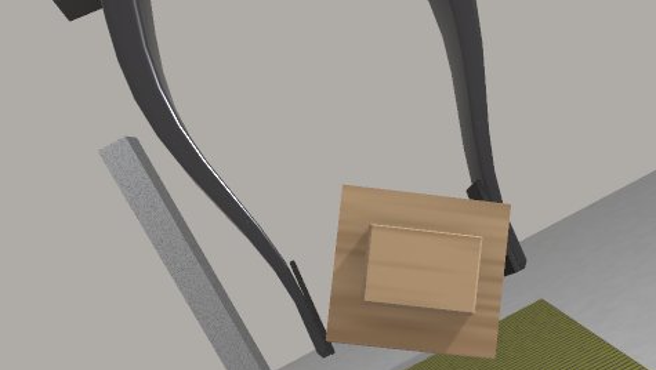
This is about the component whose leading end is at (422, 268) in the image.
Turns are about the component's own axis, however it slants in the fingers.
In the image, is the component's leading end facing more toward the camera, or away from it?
toward
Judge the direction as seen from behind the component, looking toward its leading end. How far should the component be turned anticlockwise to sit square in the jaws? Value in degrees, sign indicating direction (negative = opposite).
-30
